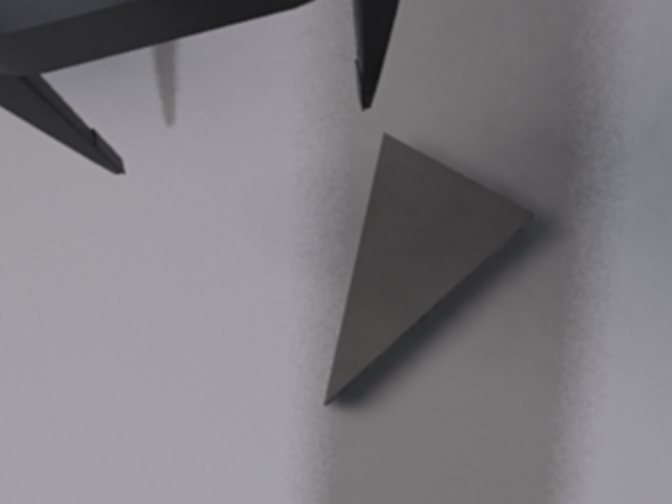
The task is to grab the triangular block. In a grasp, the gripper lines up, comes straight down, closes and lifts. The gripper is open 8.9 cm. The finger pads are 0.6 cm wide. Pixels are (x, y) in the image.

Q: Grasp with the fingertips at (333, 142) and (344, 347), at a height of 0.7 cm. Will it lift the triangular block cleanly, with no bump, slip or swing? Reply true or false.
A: false
